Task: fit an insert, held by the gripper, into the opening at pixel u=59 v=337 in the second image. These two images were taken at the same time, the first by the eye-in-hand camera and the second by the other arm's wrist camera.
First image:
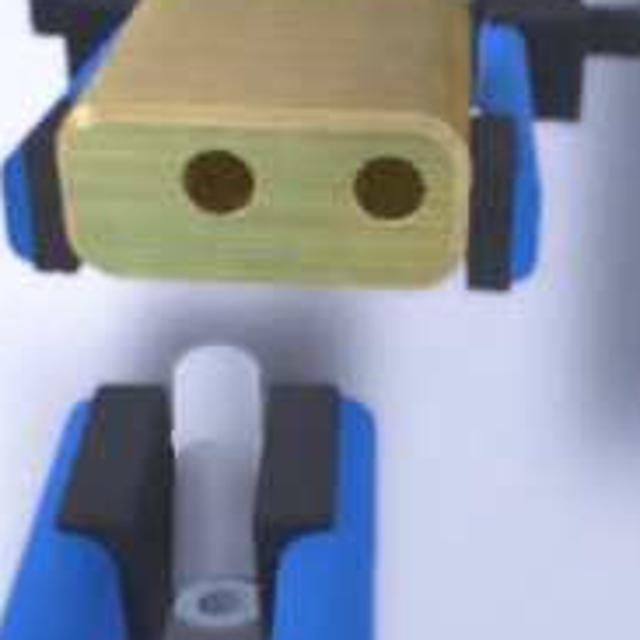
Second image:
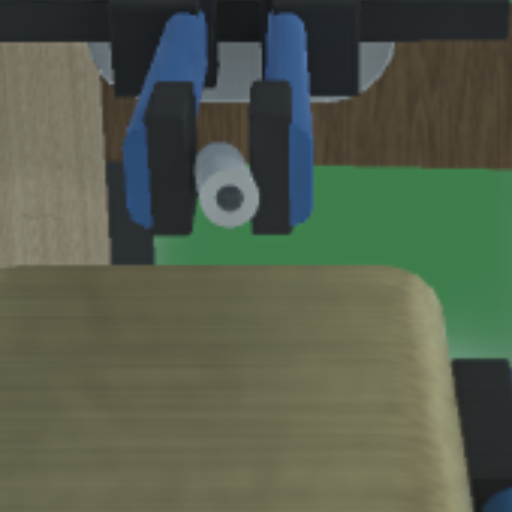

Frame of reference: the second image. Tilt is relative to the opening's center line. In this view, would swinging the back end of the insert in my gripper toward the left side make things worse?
Yes

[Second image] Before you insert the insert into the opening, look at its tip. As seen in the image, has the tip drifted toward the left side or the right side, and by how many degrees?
The right side, 4.4 degrees

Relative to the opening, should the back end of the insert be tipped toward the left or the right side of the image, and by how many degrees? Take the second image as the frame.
Toward the right side, 4.4 degrees

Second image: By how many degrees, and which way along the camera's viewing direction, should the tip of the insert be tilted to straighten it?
16.0° away from the camera

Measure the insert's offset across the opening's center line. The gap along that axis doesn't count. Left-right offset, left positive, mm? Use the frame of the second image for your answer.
-14.1 mm
